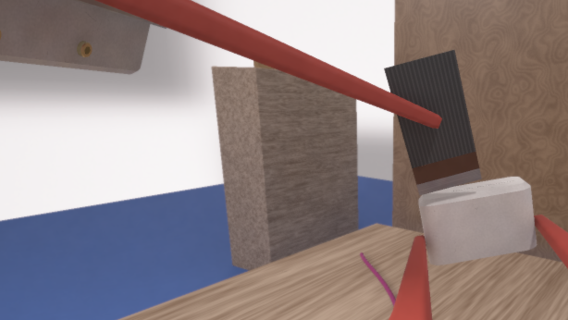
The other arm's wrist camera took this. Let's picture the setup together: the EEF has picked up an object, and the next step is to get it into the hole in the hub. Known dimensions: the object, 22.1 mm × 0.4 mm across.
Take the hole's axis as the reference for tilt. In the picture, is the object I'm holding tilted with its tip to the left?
No
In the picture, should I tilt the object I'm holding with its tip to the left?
Yes
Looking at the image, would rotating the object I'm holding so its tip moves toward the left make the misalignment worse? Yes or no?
No
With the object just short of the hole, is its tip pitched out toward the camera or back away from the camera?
Back away from the camera
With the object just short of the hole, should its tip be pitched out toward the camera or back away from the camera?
Out toward the camera
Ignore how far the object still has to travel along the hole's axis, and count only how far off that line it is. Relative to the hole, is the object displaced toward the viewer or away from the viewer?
Toward the viewer
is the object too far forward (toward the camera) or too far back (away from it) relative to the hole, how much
too far forward, 11.6 mm
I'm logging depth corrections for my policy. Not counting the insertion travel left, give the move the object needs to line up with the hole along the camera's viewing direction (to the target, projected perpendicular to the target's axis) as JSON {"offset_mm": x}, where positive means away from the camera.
{"offset_mm": 11.6}
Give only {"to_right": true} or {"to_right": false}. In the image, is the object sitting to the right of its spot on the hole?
{"to_right": false}
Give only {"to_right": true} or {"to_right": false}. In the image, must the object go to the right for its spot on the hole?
{"to_right": true}
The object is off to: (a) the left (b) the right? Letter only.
a
